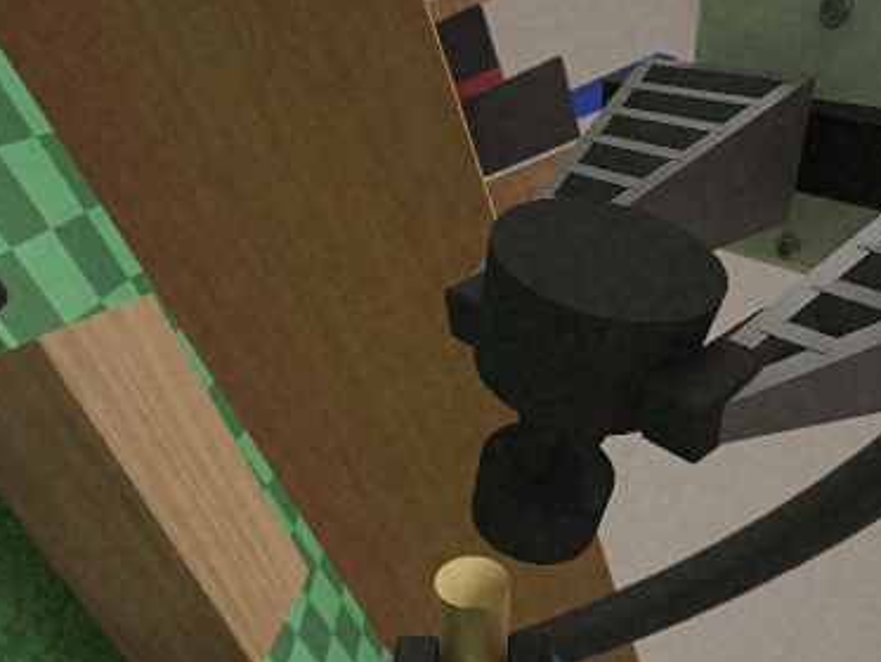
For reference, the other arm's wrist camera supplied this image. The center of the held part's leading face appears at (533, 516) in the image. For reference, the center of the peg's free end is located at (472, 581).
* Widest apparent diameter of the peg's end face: 75 px
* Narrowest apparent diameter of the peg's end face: 51 px
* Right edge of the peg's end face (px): (510, 582)
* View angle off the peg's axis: 47°
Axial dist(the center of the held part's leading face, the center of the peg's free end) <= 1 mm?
No
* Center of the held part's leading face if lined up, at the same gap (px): (471, 528)
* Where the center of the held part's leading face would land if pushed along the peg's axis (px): (530, 569)
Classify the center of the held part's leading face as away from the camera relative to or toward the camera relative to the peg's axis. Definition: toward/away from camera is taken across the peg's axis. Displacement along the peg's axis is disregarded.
Away
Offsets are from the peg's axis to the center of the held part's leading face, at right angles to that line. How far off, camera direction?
3.2 mm too far from the camera.
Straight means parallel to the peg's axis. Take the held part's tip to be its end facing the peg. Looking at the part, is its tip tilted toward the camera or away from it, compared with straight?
away
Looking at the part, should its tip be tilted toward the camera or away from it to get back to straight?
toward
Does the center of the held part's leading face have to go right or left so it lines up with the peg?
Left
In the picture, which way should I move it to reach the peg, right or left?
left
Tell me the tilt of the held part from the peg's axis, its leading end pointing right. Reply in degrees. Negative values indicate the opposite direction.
-8
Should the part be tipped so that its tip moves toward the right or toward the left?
Its tip should move toward the right.
